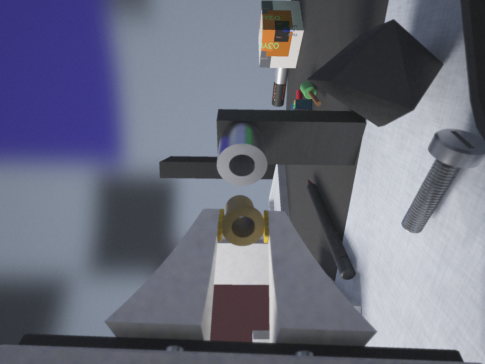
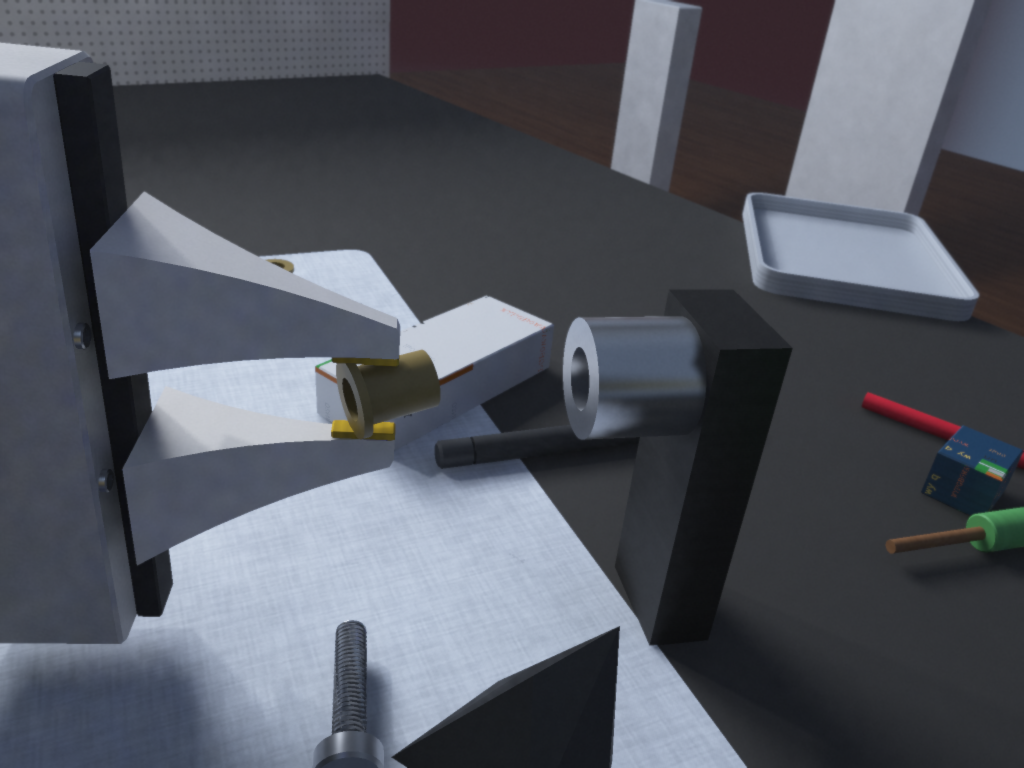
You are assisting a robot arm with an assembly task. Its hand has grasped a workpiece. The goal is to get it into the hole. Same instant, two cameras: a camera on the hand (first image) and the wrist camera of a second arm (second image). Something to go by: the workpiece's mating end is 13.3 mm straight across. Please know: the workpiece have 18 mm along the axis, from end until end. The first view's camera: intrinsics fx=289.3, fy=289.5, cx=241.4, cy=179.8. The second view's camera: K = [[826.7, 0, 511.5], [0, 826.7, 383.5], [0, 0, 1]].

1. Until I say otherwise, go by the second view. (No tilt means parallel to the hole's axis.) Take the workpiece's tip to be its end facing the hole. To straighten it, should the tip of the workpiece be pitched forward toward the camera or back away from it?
The tip should be pitched forward toward the camera.
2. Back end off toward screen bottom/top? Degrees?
Toward screen bottom, 13°
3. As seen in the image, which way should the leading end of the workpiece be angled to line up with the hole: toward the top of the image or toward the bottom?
bottom
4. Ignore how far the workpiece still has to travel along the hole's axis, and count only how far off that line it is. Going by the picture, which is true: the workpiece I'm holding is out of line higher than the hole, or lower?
higher
